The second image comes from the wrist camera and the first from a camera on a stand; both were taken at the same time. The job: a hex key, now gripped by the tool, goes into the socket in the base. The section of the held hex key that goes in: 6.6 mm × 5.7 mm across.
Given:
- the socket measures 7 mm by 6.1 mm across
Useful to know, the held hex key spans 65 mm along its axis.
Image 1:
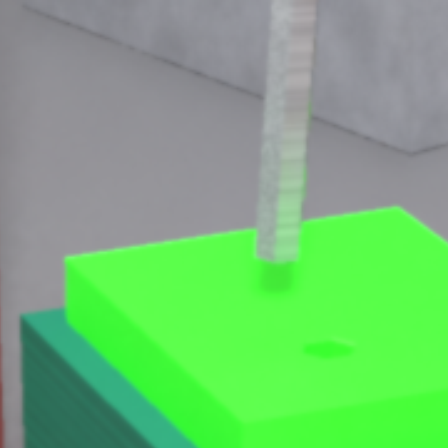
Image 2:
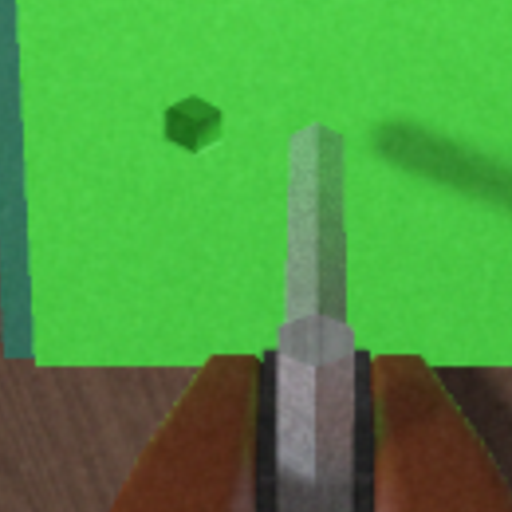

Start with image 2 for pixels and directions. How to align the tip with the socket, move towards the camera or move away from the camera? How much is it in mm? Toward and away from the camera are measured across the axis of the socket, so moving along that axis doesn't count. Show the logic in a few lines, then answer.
Image 2: tip at (316, 147), socket at (194, 126)
Image 1: tip at (277, 257), socket at (328, 347)
Let g be the gap along the axis, d the offset away from image 2's camera, and s the offset to the right in image 2
s ≈ 13.3 mm
In image 2 it looks 0.7 mm out along the axis: 0.46 g + 0.89 d - 0.06 s = 0.7
In image 1 it looks 11.7 mm out along the axis: 0.93 g + 0.13 d + 0.34 s = 11.7
Solving: g = 8.1 mm, d = -2.5 mm
Final answer: 2.5 mm away
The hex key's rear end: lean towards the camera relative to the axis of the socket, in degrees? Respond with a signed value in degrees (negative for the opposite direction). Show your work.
If it were straight, the hex key would be seen about 28° from end-on
It's seen about 32° from end-on
Its rear end leans 32 - 28 = 4° away from the camera, so its tip points towards the camera
Final answer: -4
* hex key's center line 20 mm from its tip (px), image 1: (287, 109)
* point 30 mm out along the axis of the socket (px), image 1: (332, 123)
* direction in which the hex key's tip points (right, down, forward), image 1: [-0.04, 0.87, 0.49]
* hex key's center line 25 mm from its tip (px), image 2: (316, 287)
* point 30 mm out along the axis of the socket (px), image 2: (177, 270)
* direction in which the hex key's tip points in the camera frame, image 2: [0.00, -0.38, 0.92]
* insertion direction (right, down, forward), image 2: [0.00, -0.32, 0.95]
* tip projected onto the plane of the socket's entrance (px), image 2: (316, 112)
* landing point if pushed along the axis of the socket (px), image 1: (276, 315)
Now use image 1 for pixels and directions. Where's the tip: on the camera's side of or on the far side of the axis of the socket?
far side
